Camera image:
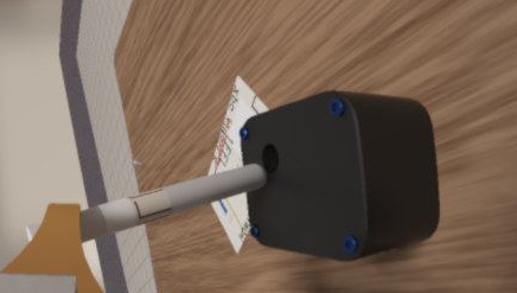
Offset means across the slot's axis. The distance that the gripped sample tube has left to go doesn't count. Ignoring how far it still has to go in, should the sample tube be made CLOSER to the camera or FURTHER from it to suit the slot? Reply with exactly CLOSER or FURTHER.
CLOSER
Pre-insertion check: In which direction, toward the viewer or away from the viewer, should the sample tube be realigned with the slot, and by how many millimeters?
Toward the viewer, 4.7 mm
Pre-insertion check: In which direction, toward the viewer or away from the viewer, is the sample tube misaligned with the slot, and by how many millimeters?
Away from the viewer, 4.7 mm
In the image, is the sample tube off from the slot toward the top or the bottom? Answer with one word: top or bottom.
bottom
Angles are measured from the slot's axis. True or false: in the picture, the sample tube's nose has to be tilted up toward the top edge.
False
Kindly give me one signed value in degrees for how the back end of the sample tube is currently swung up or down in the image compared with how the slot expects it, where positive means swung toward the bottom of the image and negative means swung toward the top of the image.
+7°
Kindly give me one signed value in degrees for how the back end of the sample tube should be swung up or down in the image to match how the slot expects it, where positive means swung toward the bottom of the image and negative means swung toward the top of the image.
-7°
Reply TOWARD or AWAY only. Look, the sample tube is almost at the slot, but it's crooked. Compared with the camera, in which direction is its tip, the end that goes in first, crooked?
AWAY
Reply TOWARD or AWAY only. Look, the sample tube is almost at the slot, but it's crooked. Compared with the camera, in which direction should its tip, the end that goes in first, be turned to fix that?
TOWARD
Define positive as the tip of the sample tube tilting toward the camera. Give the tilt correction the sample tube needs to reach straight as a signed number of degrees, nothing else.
8
